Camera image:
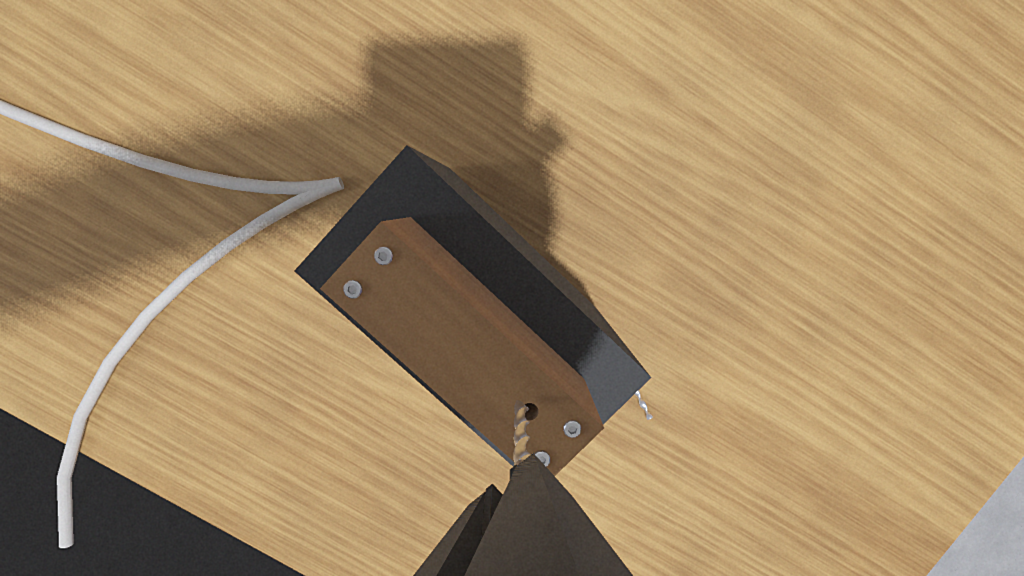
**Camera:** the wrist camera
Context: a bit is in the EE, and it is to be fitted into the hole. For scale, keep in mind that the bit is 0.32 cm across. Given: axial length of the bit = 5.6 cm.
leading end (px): (521, 405)
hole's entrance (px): (529, 411)
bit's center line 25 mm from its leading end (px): (522, 452)
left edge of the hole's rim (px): (520, 412)
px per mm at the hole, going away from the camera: 4.1
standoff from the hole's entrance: 2.6 mm

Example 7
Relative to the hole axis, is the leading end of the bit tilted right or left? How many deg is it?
0°

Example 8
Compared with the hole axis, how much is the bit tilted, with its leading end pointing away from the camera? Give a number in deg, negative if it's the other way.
+1

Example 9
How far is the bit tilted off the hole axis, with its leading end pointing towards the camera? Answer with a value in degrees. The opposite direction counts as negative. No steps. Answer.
-1
